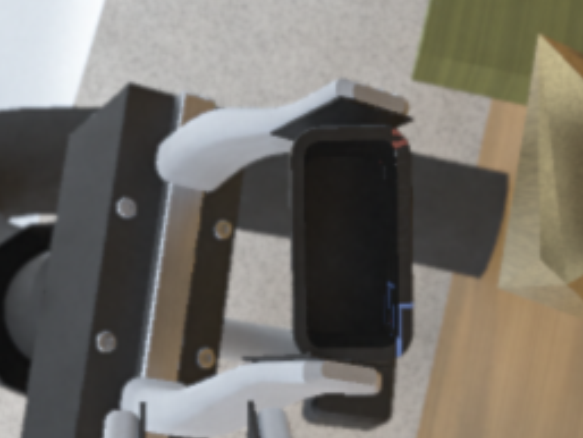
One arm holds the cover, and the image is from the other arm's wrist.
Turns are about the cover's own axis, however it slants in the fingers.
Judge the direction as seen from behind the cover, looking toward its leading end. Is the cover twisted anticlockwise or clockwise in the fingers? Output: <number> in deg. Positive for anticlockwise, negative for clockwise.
-8

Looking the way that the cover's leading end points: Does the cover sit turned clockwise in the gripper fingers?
Yes

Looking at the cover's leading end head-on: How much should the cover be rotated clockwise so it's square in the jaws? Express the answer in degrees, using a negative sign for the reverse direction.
8

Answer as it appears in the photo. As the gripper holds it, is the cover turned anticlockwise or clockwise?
Anticlockwise
